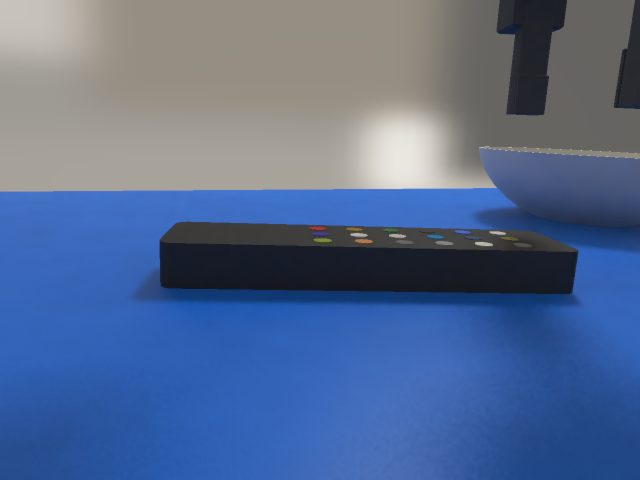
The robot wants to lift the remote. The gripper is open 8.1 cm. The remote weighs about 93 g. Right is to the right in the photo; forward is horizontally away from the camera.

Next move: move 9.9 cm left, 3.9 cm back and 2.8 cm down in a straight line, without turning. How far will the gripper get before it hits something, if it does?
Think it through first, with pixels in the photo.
Path of the gripper's tip: [572, 112] to [316, 182]
Height above the table: 7.0 cm to 4.2 cm
Nothing is in the way.
Answer: All the way
